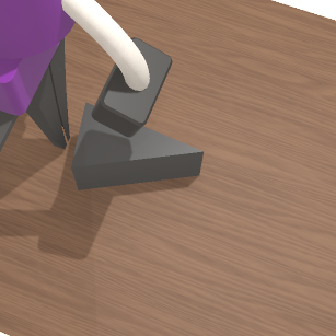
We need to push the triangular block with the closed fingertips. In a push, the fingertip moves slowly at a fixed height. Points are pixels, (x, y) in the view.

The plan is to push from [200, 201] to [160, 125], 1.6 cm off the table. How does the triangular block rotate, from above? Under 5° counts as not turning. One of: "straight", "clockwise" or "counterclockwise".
counterclockwise
